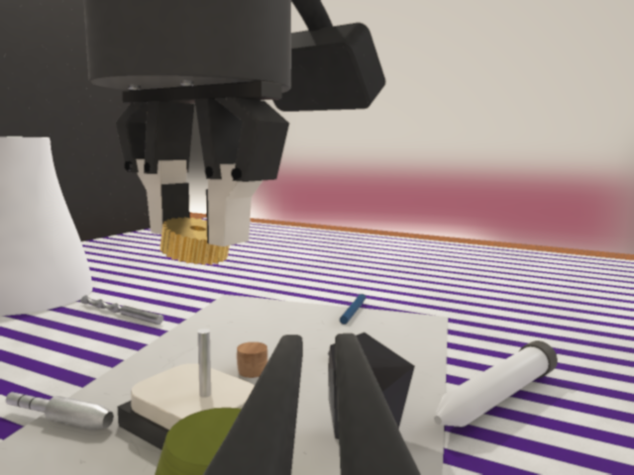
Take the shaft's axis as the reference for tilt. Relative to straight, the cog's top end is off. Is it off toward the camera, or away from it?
toward

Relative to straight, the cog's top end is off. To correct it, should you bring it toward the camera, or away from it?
away

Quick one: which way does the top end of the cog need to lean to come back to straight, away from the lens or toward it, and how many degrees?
Away from the lens, 9°

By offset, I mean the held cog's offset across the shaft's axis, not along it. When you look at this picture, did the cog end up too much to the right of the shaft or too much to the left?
left

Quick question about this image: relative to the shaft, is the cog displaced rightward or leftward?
It's displaced leftward.

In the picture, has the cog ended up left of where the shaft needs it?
Yes

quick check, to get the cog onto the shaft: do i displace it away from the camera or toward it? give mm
away from the camera, 2.9 mm

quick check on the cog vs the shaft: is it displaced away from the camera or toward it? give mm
toward the camera, 2.9 mm

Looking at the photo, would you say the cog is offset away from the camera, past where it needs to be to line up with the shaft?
No

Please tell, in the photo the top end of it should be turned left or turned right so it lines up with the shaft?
left

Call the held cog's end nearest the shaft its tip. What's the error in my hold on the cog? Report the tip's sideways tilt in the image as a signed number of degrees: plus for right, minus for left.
-9°
